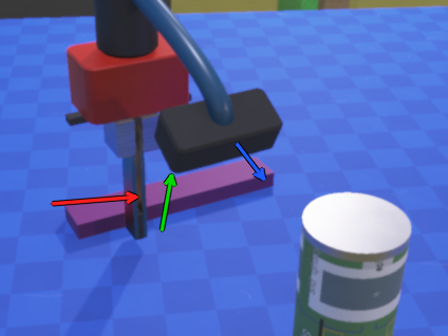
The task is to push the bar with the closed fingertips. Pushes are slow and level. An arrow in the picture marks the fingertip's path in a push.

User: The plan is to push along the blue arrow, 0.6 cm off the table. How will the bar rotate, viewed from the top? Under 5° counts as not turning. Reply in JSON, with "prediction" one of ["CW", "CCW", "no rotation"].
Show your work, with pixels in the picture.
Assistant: The push goes from [237, 144] to [263, 178].
In the picture, it goes mostly down.
The center of mass is at [173, 195].
The push's line passes right of the center of mass.
Pushing down, right of the center of mass, turns it clockwise.
Answer: {"prediction": "CW"}
